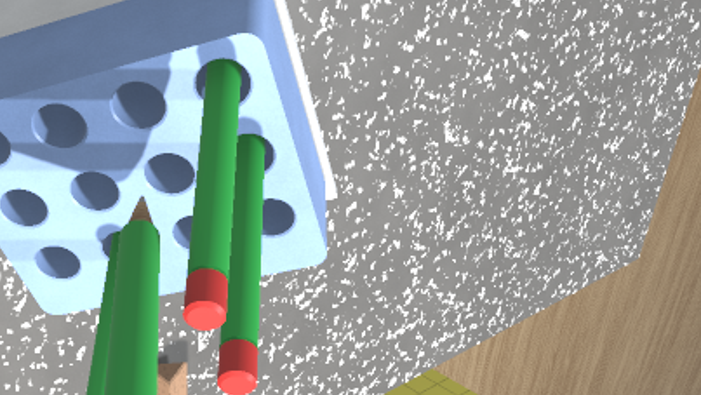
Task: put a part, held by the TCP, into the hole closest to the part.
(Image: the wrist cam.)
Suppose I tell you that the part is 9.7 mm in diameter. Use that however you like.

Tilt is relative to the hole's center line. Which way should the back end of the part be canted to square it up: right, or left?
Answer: It should be canted left.
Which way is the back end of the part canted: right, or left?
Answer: It's canted right.
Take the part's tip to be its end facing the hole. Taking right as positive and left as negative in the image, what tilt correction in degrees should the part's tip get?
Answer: 2°
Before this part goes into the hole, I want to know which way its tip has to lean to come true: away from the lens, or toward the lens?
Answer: Toward the lens
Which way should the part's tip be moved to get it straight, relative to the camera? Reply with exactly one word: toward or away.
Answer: toward
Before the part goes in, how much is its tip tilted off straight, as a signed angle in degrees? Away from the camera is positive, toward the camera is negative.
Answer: +17°
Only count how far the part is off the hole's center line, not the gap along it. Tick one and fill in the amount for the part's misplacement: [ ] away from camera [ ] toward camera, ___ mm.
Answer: Toward camera, 3.7 mm
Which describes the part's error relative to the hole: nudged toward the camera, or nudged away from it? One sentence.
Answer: It's nudged toward the camera.
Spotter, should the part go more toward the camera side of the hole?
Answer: No
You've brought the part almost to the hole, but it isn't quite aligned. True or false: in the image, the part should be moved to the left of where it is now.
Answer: True
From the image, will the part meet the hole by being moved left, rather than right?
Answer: Yes
